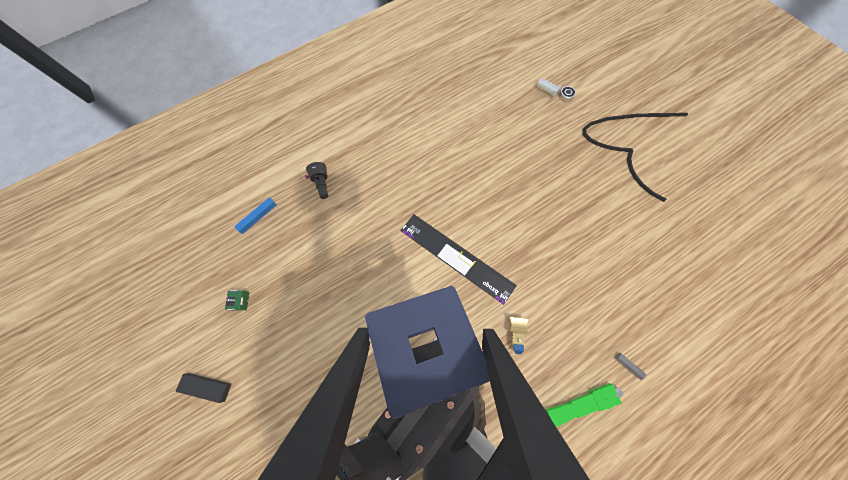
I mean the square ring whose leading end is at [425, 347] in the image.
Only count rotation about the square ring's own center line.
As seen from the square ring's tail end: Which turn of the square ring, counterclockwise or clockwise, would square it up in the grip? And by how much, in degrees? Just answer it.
Clockwise, 20 degrees
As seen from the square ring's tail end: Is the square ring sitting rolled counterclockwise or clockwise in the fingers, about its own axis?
Counterclockwise
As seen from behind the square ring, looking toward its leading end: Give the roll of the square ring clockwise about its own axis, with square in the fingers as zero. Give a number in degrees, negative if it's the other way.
-20
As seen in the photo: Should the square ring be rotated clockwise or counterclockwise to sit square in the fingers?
Clockwise
